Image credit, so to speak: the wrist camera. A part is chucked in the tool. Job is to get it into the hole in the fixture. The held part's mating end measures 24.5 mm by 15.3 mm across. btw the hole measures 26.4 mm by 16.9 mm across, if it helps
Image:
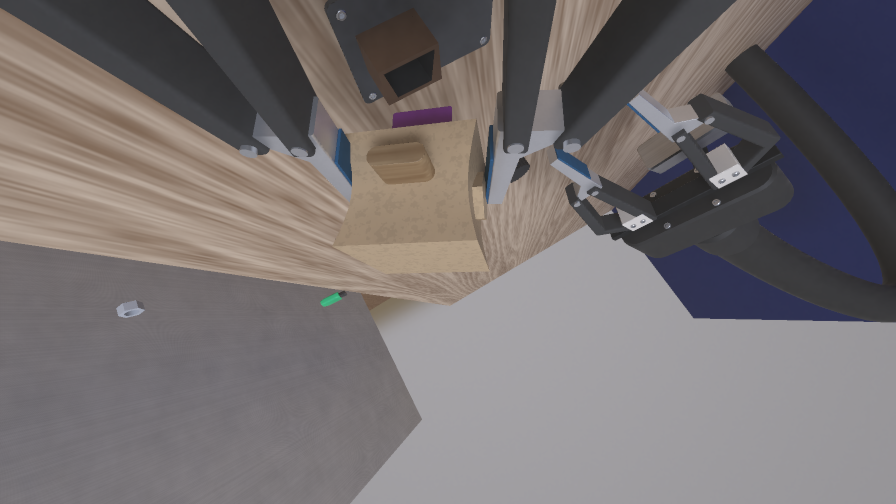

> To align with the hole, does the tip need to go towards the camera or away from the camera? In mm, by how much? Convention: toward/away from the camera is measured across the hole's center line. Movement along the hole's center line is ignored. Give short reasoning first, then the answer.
Tip at (427, 120), hole at (412, 76)
Gap along the axis ≈ 33.1 mm
Pushed straight in, it lands at (392, 66)
Its miss has a component of 20.2 px towards the camera
Scale that way ≈ 1.64 px/mm
Offset = 20.2 / 1.64 = 12.3 mm
Final answer: away, 12.3 mm

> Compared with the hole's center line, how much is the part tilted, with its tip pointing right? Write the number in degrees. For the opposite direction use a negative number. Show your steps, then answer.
Tip at (427, 120)
50 mm back along its center line: (422, 233)
If it were straight, that would be at (488, 216)
The difference has a component of 62.8 px left
At about 2.59 px/mm, that's 62.8 / 2.59 = 24.2 mm
Its tail end leans asin(24.2 / 50) = 29° that way, so its tip points right
Final answer: 29

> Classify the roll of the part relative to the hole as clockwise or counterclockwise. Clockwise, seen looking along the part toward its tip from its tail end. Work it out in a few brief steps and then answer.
Across its tip, its midline runs from (401, 123) to (453, 117)
Matched to the hole, that would run from (400, 121) to (453, 120)
So it's rolled about 8° counterclockwise
Final answer: counterclockwise

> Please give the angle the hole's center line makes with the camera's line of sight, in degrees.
49°

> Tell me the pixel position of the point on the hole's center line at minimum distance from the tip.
(445, 127)
